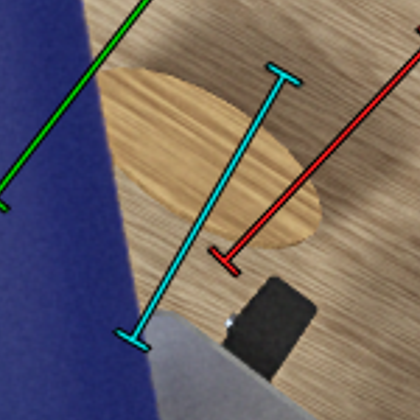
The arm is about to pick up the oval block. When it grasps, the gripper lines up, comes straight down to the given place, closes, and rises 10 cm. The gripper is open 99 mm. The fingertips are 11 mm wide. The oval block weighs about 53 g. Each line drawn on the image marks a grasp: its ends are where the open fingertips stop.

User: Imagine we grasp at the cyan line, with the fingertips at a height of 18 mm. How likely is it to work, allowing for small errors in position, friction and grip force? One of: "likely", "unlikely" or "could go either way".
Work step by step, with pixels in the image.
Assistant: Open fingertips: (132, 340) and (284, 74)
Way in: clear.
The fingers overlap it by 18 mm from their tips.
Width at the pads: 35 mm
Once gripped, the pads press on it about 5° from head-on.
Weight: about 53 g
Center of mass: (201, 160), 10 mm horizontally from the middle of where it's gripped
The pads can hold that.
Answer: likely
